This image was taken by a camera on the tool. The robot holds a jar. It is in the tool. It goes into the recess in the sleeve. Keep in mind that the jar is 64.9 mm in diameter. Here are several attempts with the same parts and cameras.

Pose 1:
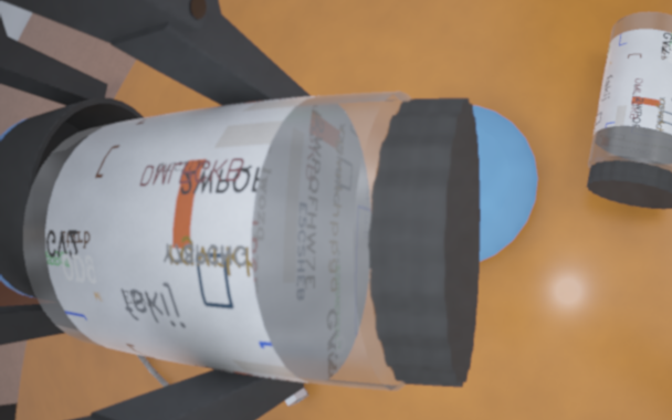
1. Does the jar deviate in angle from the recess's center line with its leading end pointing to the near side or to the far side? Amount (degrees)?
0°

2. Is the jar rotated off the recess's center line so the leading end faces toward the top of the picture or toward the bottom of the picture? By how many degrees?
0°

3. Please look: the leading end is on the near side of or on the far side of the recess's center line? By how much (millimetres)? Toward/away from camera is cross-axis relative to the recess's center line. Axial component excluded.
11.1 mm to the near side

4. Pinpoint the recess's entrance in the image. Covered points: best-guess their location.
[108, 202]

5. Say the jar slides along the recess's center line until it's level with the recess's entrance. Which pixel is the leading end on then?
[85, 235]

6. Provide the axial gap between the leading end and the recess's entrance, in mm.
10.3

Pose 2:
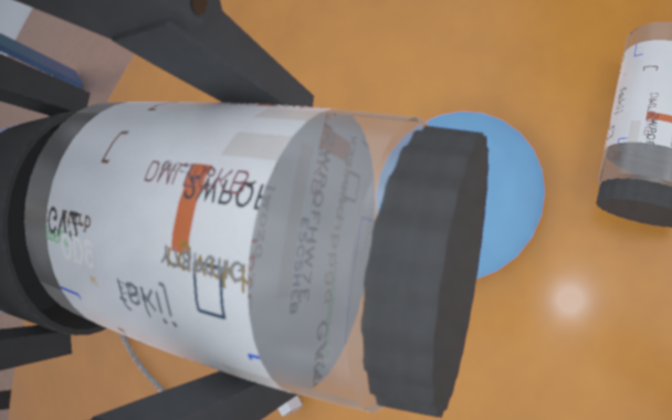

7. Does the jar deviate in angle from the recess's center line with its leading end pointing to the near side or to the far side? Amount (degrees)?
0°

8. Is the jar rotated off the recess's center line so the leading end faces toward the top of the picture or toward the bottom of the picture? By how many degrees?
6° up

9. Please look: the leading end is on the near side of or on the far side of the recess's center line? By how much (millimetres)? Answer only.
0.6 mm to the far side

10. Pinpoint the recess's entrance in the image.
[90, 222]

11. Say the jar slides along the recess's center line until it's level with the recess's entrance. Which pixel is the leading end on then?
[92, 209]

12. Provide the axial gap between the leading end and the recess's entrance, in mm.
7.4

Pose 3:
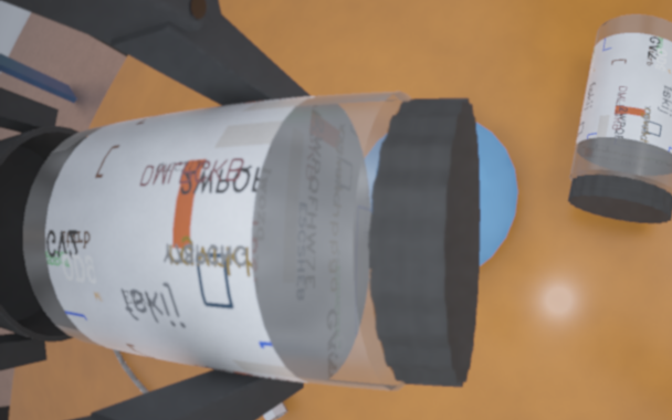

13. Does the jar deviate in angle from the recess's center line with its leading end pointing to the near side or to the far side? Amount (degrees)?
0°

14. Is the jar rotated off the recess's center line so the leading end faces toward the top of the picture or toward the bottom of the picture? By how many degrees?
0°

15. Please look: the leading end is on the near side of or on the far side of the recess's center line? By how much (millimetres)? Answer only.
2.9 mm to the far side

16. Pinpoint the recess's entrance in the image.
[59, 234]

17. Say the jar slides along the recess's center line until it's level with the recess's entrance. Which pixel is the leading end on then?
[65, 235]

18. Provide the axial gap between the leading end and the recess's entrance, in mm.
23.2

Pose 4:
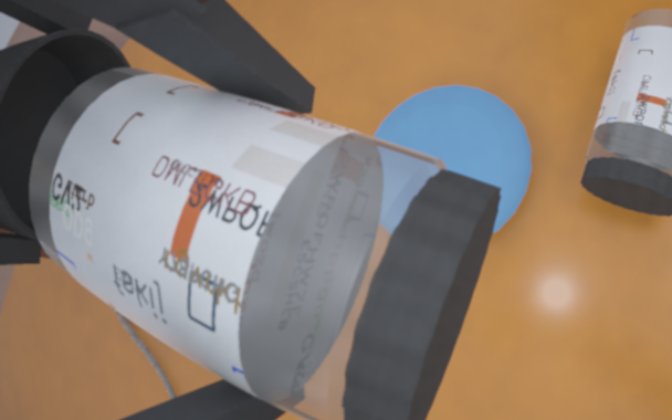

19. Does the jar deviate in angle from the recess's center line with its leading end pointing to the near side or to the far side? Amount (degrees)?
1° to the far side

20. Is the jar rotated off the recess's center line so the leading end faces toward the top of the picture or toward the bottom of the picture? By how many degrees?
12° up

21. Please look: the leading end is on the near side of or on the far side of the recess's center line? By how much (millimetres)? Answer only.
2.2 mm to the far side

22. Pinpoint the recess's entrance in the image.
[74, 136]

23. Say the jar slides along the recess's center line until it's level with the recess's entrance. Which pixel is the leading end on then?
[76, 169]

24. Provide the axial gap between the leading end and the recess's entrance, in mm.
22.3

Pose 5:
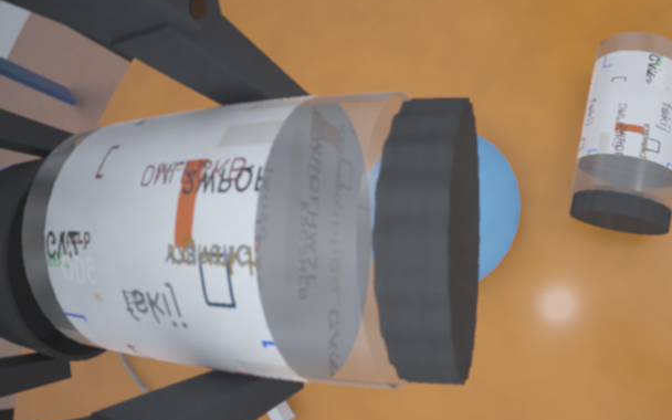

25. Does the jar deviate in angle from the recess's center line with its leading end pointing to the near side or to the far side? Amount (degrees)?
0°

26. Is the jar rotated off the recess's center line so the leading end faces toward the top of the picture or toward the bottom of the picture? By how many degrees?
0°

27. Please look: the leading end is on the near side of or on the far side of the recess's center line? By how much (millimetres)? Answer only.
7.1 mm to the near side

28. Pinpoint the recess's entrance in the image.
[82, 257]

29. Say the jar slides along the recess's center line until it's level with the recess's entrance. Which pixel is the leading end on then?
[68, 236]

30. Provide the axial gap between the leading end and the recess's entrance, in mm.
20.5
